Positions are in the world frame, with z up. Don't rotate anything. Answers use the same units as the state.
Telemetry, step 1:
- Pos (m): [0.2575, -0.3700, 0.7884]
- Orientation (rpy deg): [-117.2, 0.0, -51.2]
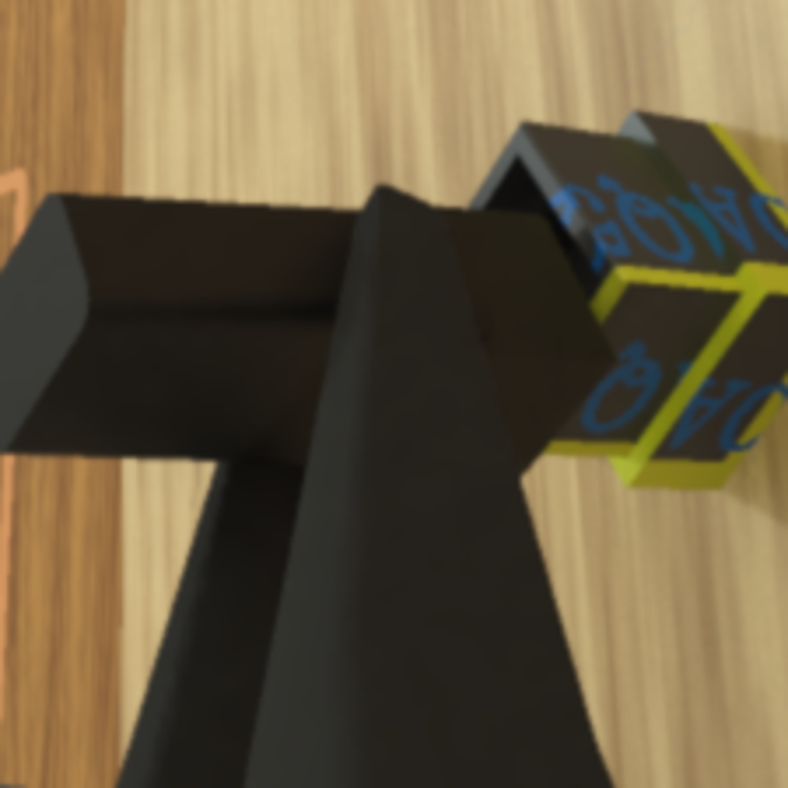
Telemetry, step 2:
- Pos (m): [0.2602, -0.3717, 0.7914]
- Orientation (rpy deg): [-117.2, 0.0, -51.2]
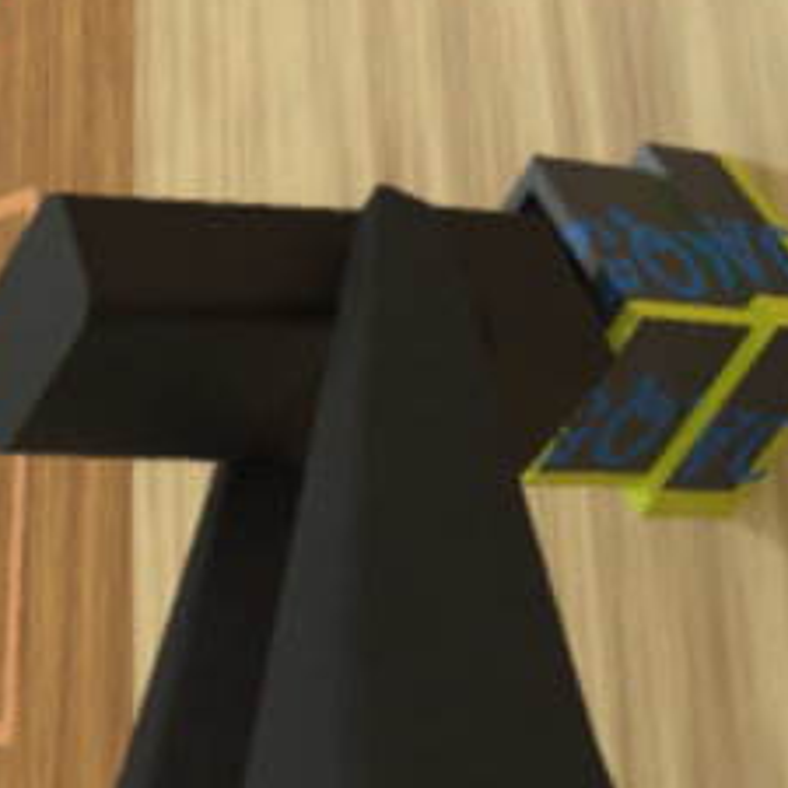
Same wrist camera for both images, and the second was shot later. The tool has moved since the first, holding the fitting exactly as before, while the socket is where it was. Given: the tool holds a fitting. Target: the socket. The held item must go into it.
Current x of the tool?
0.2602 m
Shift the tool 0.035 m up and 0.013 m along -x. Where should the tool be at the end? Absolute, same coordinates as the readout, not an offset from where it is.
[0.2472, -0.3717, 0.8264]
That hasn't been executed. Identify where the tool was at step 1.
[0.2575, -0.3700, 0.7884]
